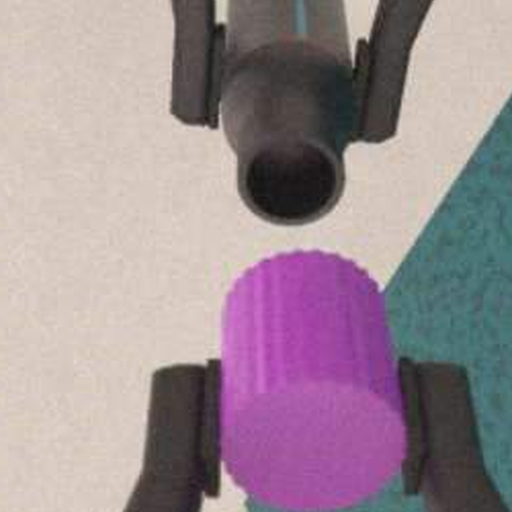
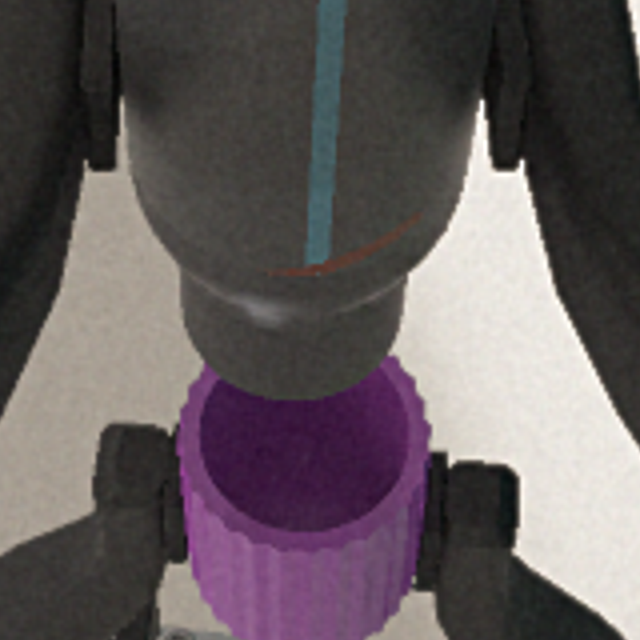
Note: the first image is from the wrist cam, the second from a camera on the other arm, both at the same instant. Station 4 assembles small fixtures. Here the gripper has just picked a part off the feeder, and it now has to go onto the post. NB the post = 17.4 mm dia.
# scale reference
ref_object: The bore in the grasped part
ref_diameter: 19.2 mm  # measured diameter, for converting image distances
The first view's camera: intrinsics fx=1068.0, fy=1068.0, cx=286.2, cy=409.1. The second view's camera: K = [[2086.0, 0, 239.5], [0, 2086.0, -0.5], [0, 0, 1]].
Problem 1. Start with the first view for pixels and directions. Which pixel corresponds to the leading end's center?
x=304, y=317
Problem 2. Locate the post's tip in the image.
x=290, y=181
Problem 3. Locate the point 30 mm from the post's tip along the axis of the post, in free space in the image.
x=294, y=296
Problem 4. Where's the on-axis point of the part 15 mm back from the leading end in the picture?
x=309, y=389
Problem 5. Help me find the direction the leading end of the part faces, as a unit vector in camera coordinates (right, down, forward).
[-0.03, -0.68, 0.73]
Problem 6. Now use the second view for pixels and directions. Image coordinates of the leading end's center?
x=304, y=432
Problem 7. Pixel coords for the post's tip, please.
x=292, y=300
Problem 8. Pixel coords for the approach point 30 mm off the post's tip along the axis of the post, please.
x=285, y=464
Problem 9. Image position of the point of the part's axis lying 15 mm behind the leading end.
x=303, y=500
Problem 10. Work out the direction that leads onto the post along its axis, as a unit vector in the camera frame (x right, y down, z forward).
[0.00, -0.60, -0.80]
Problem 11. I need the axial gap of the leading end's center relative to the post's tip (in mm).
30.2
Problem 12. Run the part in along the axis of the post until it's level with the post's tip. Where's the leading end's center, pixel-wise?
x=313, y=264
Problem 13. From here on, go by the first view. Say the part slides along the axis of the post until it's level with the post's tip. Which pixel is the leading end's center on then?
x=299, y=200
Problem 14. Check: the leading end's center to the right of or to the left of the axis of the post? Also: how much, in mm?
1.3 mm right
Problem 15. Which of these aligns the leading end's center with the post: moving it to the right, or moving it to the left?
Left
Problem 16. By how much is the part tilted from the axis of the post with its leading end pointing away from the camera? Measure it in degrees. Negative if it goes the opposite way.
0
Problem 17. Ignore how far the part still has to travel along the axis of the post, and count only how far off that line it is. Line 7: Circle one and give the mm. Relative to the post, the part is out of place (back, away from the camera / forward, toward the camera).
Back, away from the camera, 3.5 mm
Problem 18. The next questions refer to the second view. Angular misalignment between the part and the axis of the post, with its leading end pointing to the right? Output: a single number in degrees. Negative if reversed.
-1
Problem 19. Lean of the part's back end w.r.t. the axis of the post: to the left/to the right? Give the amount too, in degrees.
1° right
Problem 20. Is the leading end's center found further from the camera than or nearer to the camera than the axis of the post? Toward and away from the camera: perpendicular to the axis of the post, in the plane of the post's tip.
Further
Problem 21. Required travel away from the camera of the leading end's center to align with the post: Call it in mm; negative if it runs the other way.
-3.4
